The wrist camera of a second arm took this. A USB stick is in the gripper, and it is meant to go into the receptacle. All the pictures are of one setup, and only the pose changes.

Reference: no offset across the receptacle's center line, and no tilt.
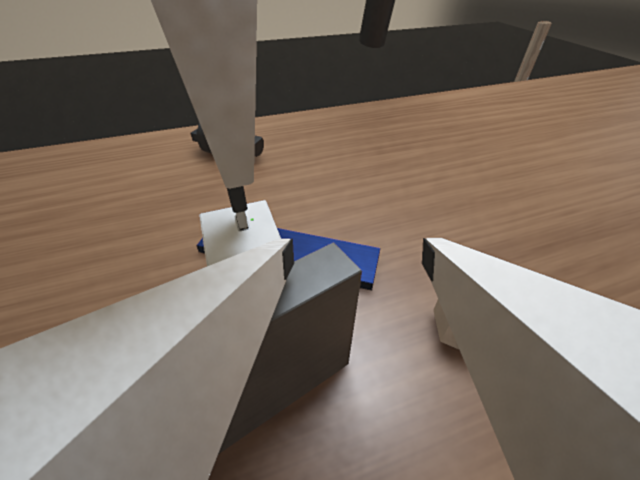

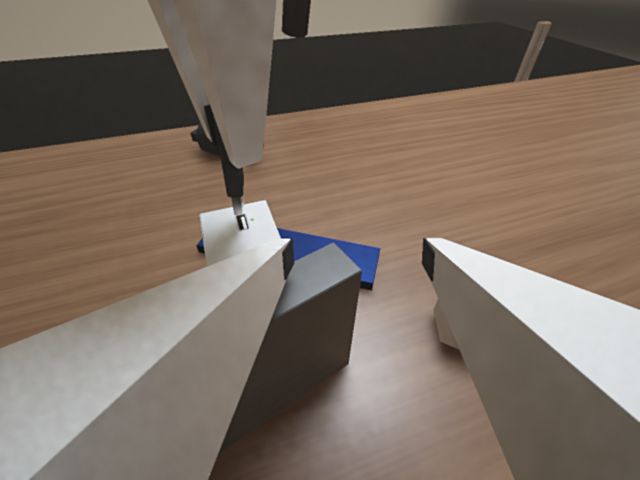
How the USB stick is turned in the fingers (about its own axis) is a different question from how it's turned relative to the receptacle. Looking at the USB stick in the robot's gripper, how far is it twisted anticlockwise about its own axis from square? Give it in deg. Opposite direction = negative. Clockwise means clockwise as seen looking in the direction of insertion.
-26
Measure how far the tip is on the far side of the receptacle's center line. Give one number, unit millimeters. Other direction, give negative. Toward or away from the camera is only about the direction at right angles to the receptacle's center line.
0.0
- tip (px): [239, 207]
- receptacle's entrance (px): [242, 222]
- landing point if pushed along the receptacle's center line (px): [242, 222]
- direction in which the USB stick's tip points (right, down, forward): [-0.05, 0.73, 0.68]
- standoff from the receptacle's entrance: 9.6 mm
